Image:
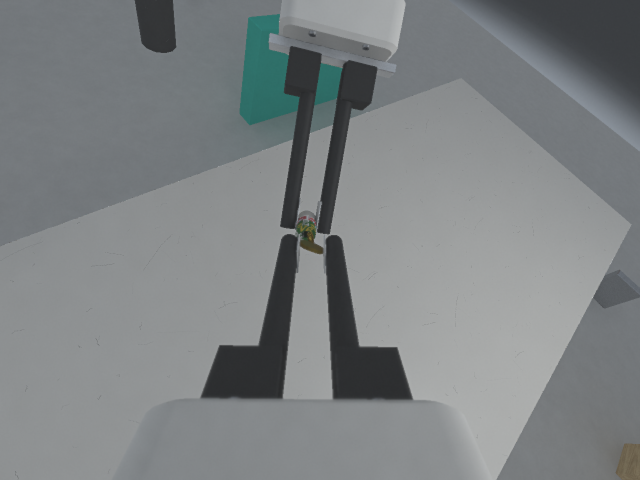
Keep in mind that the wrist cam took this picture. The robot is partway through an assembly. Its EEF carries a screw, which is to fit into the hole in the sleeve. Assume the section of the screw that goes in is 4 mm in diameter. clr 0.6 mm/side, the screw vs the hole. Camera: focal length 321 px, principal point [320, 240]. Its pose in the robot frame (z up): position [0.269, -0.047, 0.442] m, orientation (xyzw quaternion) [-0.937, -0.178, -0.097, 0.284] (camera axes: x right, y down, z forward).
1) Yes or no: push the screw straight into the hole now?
No. Tilt the screw's back end 2° to the left and 10° away from the viewer, pivoting on its tip. Shift the screw 3 mm to the left. Then slide it straight in.
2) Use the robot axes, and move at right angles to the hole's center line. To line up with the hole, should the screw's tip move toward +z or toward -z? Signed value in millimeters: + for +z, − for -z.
-1
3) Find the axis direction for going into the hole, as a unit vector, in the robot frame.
[-0.12, 0.86, -0.49]
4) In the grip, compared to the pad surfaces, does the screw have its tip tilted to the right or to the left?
Left
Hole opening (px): [305, 234]
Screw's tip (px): [310, 234]
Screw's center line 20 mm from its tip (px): [311, 244]
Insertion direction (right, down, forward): [-0.01, -0.47, 0.88]
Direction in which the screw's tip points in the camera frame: [-0.06, -0.31, 0.95]
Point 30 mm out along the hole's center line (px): [304, 257]
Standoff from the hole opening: 0 mm
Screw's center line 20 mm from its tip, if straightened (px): [309, 249]
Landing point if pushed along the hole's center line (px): [310, 234]
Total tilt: 11°
